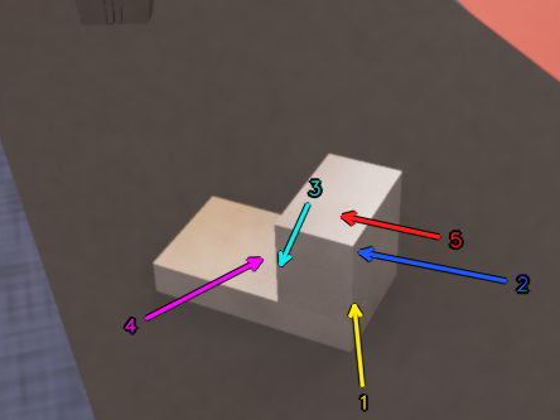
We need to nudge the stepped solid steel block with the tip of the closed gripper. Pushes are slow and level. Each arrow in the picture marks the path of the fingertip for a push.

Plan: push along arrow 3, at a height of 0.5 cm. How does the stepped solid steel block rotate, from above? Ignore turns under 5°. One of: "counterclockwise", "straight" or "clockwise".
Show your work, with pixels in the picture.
The push goes from [307, 204] to [281, 263].
In the picture, it goes mostly down.
The center of mass is at [305, 253]. Projected to the push's height, it's at [306, 281].
The push's line passes left of the center of mass.
Pushing down, left of the center of mass, turns it counterclockwise.
Answer: counterclockwise
